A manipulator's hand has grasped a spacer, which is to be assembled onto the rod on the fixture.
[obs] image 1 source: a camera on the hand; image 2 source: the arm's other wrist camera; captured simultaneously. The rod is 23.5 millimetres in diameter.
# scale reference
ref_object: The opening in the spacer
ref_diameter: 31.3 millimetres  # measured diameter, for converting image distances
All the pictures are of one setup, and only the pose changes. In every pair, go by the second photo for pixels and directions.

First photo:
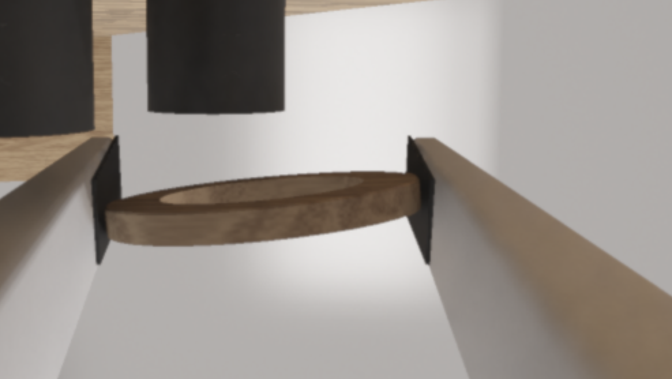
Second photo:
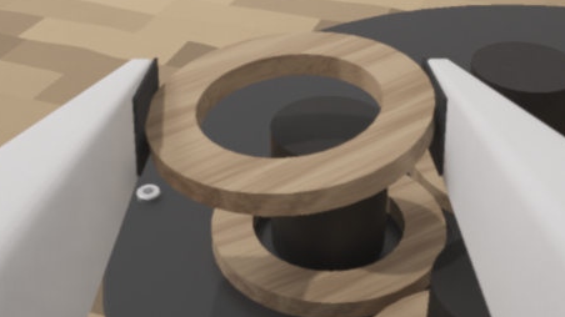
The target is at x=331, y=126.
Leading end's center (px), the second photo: x=291, y=123
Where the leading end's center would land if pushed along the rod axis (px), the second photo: x=291, y=177

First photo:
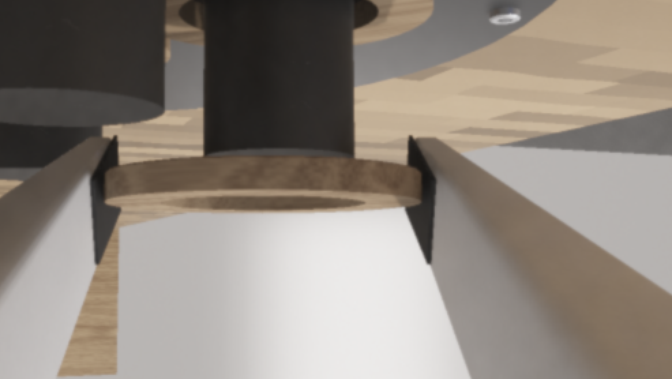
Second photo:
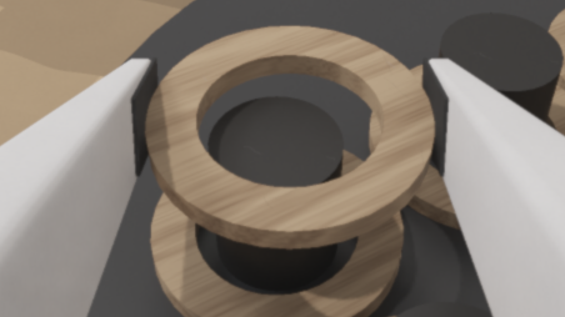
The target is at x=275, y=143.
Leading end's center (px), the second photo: x=289, y=134
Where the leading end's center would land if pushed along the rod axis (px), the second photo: x=289, y=144
